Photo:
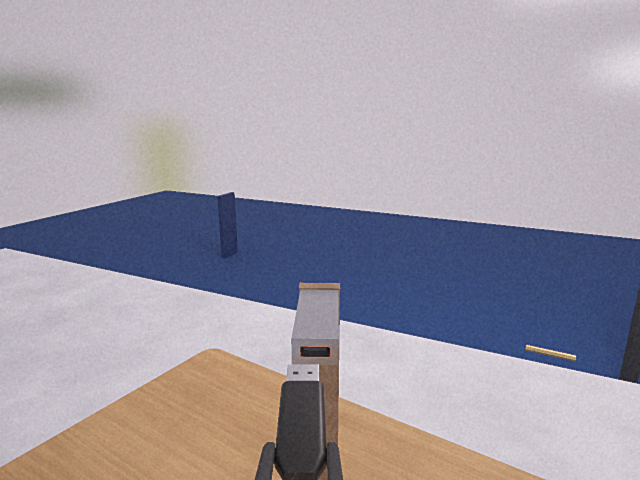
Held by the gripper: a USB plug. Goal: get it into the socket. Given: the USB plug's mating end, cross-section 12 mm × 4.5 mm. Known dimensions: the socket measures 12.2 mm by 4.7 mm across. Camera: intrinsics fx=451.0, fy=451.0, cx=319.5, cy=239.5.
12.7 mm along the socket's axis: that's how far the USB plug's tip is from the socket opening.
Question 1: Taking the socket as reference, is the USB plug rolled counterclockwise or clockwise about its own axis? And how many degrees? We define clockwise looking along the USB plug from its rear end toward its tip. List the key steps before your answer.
Across its tip, its midline runs from [287, 369] to [318, 368]
Matched to the socket, that would run from [287, 369] to [318, 368]
So it's rolled about 0°
Answer: 0 degrees
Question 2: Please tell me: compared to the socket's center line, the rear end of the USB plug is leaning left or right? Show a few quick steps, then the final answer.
Tip at [303, 369]
50 mm back along its center line: [300, 472]
If it were straight, that would be at [290, 469]
The difference has a component of 10.3 px right
At about 3.57 px/mm, that's 10.3 / 3.57 = 2.9 mm
Its rear end leans asin(2.9 / 50) = 3° that way, so its tip points left
Answer: Right
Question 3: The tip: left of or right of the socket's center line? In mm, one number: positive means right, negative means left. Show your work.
Tip at [303, 369], socket at [315, 351]
Gap along the axis ≈ 12.7 mm
Pushed straight in, it lands at [305, 351]
Its miss has a component of 9.6 px left
Scale that way ≈ 2.42 px/mm
Offset = 9.6 / 2.42 = 4.0 mm
Answer: -4.0
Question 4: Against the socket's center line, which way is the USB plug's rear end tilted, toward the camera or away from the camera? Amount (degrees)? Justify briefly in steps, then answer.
Tip at [303, 369]
50 mm back along its center line: [300, 472]
If it were straight, that would be at [290, 469]
The difference has a component of 2.6 px away from the camera
At about 2.88 px/mm, that's 2.6 / 2.88 = 0.9 mm
Its rear end leans asin(0.9 / 50) = 1° that way, so its tip points toward the camera
Answer: 1 degree away
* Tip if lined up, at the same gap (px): [313, 369]
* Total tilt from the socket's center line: 3 degrees
